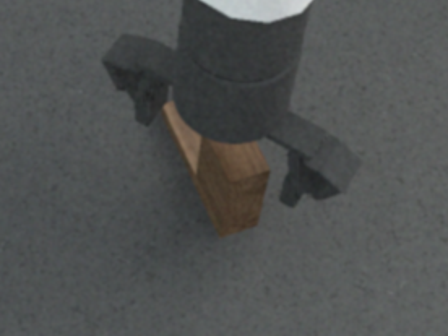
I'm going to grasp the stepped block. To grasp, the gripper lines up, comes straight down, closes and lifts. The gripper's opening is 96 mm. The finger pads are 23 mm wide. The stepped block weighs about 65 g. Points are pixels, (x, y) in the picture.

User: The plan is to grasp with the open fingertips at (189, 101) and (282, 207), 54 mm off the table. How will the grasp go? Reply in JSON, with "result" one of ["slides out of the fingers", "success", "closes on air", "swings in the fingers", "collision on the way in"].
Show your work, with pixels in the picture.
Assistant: Way in: clear.
The fingers overlap it by 19 mm from their tips.
Width at the pads: 48 mm
Once gripped, the pads press on it about 5° from head-on.
Weight: about 65 g
Center of mass: (223, 169), 12 mm horizontally from the middle of where it's gripped
The pads can hold that.
Answer: {"result": "success"}
